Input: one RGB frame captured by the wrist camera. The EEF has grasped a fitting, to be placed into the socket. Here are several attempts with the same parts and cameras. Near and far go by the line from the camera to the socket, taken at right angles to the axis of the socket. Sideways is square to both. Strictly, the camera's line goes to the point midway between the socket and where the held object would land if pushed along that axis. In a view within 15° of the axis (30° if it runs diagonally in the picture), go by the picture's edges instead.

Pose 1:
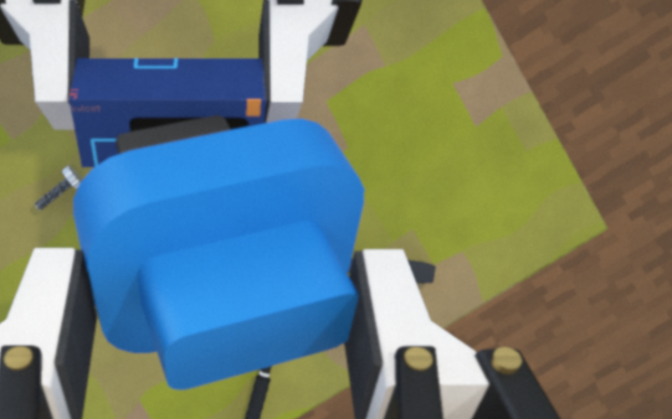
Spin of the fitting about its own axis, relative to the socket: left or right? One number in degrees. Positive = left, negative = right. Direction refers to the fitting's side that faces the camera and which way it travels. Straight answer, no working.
0
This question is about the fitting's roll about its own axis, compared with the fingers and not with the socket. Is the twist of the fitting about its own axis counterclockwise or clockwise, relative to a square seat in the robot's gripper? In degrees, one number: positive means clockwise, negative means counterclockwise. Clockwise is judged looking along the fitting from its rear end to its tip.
0
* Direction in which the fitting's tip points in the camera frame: [-0.32, -0.75, 0.58]
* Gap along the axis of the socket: 4.2 mm

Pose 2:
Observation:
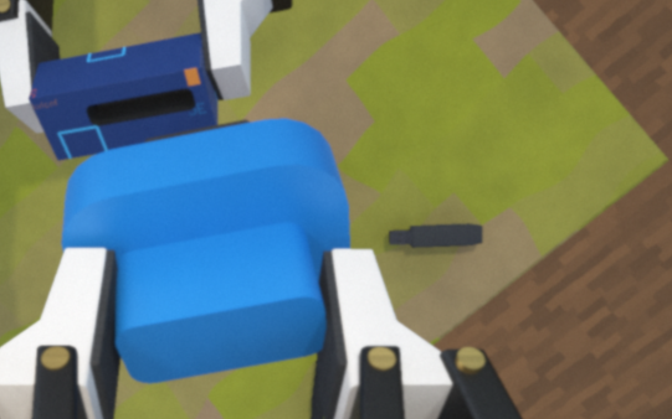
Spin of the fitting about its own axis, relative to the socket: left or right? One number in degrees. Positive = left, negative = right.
-2
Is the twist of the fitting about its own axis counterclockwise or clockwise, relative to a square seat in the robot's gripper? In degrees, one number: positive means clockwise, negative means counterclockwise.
-10
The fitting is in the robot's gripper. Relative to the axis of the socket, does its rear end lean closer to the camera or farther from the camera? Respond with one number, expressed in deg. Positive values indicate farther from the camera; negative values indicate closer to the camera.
-2
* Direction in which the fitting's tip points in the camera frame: [-0.10, -0.74, 0.66]
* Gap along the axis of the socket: 18.6 mm

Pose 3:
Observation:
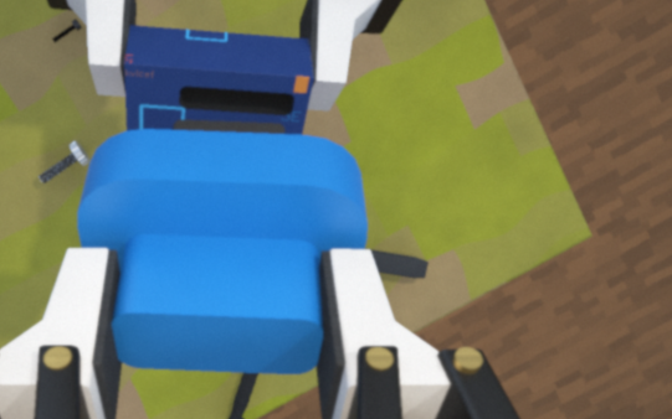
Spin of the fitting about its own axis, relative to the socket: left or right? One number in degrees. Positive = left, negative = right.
4
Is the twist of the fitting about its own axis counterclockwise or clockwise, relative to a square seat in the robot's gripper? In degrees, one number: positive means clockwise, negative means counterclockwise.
0
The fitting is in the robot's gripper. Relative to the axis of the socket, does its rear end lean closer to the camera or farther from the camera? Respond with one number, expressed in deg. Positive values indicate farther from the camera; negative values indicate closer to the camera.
-1
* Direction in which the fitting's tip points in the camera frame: [0.04, -0.77, 0.63]
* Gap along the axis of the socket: 12.4 mm

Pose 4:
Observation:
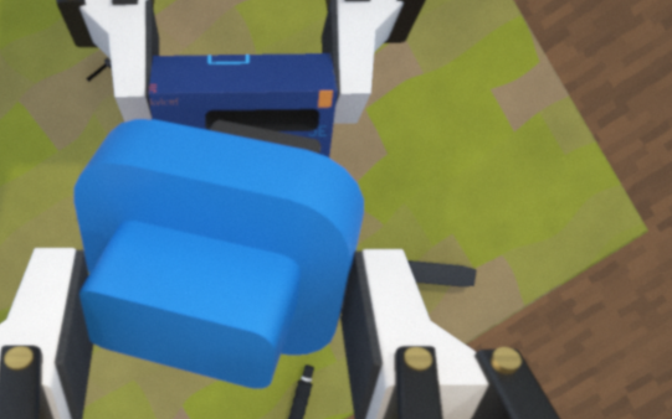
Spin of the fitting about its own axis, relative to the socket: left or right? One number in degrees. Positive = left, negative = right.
-1
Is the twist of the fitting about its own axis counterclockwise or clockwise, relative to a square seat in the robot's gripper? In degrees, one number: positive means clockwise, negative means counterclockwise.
0
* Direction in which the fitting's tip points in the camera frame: [0.30, -0.73, 0.62]
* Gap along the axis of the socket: 11.6 mm

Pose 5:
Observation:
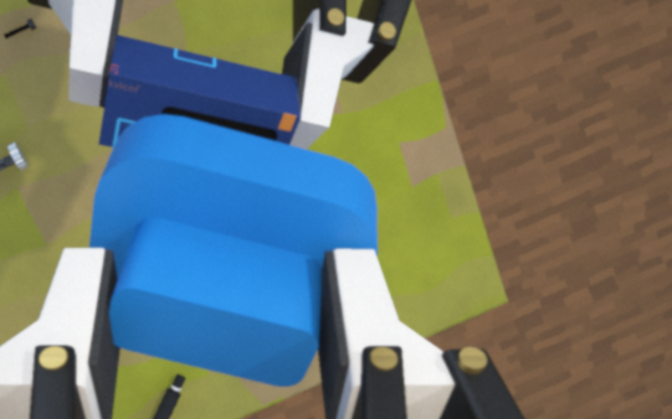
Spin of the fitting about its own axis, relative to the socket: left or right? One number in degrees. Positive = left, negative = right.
3
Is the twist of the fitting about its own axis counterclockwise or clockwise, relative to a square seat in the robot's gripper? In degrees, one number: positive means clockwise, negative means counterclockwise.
12
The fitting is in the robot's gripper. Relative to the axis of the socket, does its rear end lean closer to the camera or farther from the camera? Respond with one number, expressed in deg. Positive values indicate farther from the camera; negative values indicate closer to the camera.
-3
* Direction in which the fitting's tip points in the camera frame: [0.13, -0.72, 0.69]
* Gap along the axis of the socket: 2.4 mm

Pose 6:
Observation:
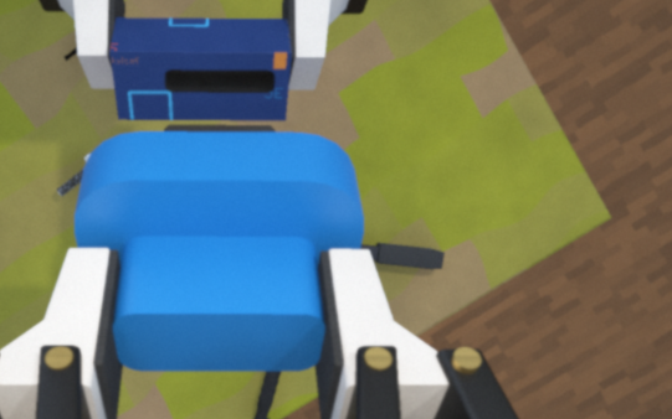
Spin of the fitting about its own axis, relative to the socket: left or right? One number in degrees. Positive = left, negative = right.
0
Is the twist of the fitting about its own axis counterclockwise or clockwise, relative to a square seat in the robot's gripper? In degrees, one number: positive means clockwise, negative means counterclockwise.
0
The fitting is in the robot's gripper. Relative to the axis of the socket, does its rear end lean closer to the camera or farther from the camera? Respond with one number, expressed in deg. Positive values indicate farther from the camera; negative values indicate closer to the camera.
0
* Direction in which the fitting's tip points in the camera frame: [-0.01, -0.76, 0.65]
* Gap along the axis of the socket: 23.3 mm

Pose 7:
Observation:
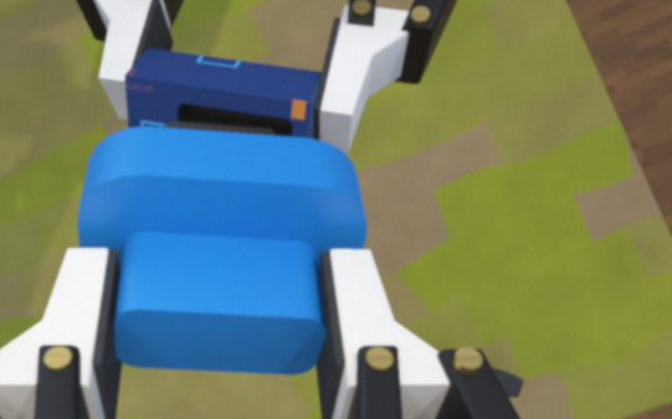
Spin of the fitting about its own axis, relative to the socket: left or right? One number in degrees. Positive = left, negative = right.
-5
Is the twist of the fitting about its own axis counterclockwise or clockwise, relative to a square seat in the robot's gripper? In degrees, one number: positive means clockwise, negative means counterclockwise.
5
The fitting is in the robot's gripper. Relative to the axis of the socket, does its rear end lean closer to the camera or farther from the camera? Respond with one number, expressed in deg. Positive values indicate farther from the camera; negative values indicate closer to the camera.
0
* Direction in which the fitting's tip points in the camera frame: [-0.01, -0.76, 0.65]
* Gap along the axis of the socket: 4.0 mm

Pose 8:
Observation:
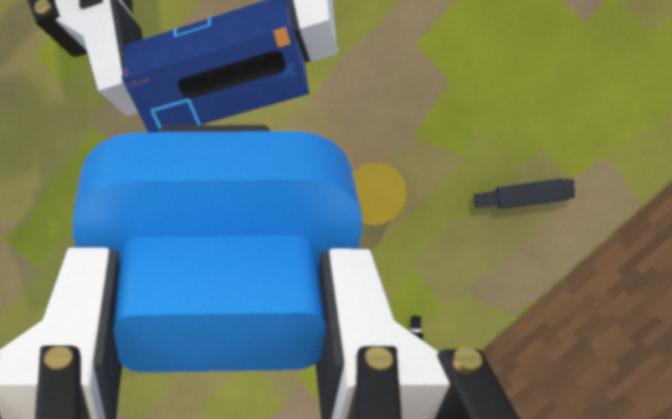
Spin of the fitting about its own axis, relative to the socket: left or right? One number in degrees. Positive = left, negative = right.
-19
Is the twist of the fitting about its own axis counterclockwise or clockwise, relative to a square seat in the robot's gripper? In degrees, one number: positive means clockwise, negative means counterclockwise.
0
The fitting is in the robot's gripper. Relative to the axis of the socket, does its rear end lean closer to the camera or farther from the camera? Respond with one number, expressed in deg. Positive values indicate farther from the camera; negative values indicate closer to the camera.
0
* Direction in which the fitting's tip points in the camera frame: [-0.03, -0.76, 0.65]
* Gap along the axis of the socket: 25.2 mm
